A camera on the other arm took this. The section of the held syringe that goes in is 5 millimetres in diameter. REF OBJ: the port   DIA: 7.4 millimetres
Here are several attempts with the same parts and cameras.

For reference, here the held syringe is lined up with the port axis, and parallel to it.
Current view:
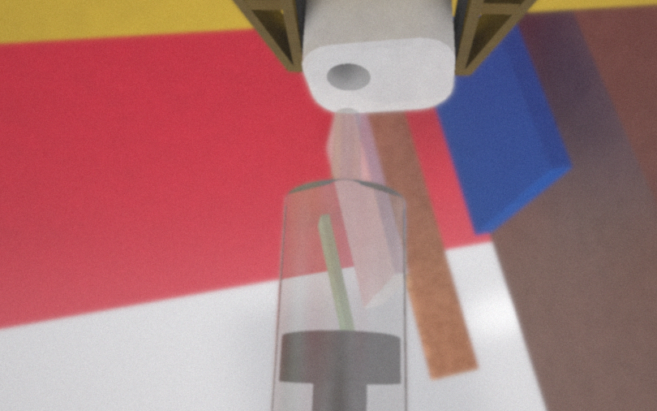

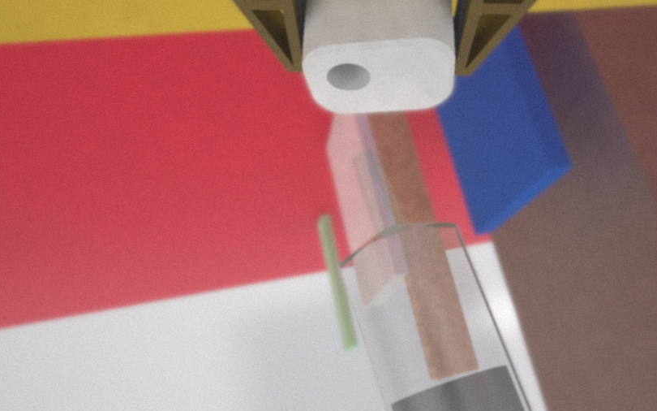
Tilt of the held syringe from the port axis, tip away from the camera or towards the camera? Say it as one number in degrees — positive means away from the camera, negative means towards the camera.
-1.6
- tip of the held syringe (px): (364, 156)
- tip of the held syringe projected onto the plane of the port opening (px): (365, 73)

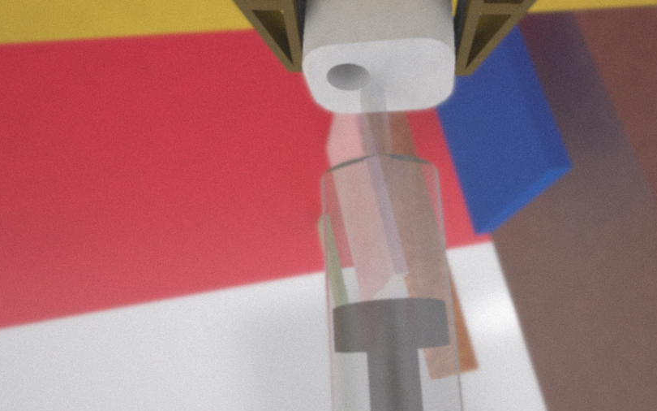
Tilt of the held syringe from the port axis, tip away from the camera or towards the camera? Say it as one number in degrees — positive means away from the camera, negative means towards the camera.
-2.6
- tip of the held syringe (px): (372, 91)
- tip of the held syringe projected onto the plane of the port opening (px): (372, 79)

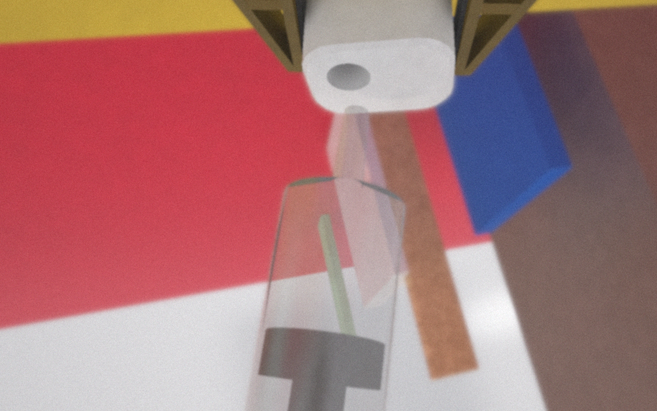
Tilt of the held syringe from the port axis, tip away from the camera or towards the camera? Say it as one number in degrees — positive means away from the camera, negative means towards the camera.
-0.7
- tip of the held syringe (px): (356, 112)
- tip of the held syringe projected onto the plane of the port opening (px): (357, 72)

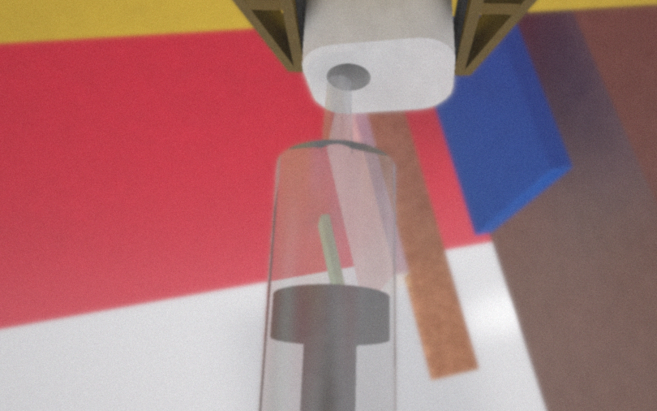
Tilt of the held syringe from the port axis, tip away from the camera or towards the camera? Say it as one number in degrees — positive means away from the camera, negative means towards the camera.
0.0
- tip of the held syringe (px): (339, 82)
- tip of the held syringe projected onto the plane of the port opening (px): (339, 75)

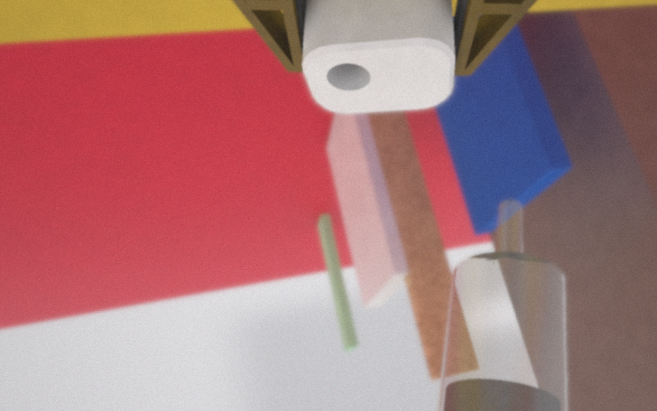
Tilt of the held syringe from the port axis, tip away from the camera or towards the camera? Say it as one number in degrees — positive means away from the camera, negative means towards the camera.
+15.0
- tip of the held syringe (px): (510, 206)
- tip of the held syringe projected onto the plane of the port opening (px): (504, 130)

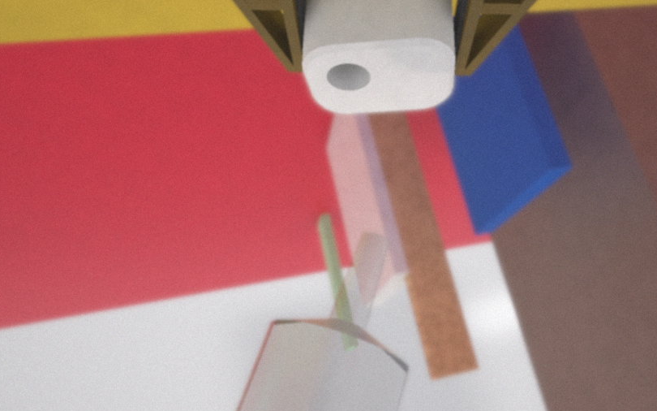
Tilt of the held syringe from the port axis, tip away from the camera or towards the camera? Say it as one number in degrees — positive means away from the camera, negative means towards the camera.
+5.7
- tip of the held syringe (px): (375, 239)
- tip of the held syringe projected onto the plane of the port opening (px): (376, 56)

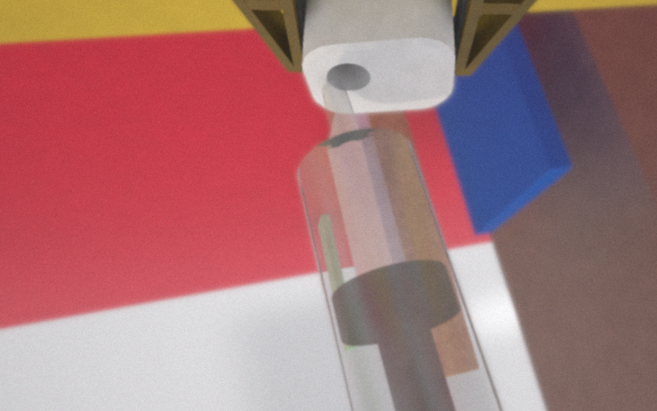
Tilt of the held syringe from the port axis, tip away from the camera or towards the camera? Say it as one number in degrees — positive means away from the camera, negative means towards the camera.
+6.9
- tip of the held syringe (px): (333, 88)
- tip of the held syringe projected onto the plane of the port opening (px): (333, 81)
